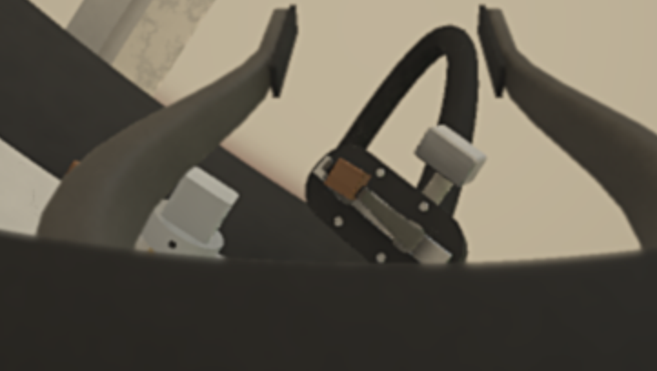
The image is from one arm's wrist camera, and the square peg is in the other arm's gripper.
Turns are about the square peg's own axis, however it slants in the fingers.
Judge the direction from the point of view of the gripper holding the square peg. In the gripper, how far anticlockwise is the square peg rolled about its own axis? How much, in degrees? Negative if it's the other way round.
-7.5
